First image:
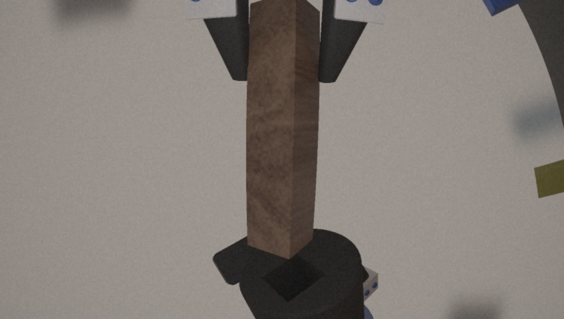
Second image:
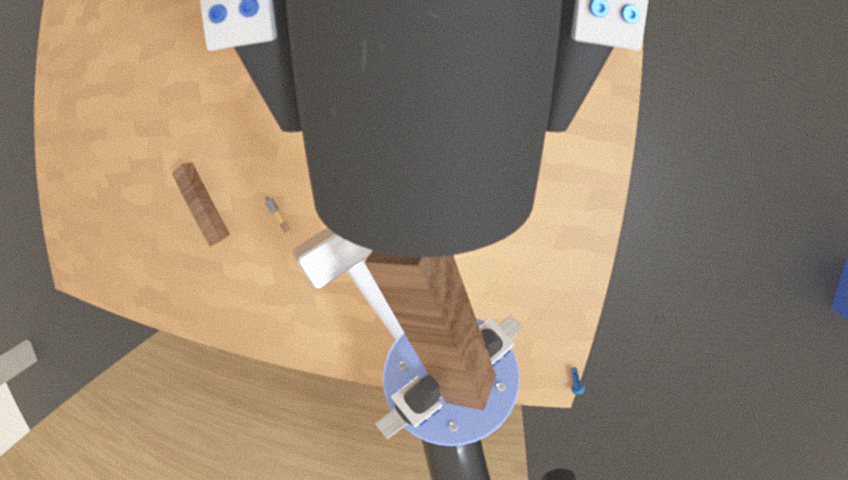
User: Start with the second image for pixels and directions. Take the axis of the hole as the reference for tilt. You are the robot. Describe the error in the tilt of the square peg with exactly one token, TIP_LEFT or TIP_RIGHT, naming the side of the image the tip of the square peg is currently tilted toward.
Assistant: TIP_LEFT
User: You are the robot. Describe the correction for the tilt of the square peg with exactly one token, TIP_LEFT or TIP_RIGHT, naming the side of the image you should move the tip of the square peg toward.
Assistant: TIP_RIGHT
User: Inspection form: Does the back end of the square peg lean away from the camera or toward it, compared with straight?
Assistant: The back end leans 2° toward the camera.
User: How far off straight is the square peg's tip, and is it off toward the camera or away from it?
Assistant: 2°, away from the camera
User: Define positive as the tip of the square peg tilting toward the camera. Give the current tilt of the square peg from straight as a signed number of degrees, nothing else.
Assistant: -2
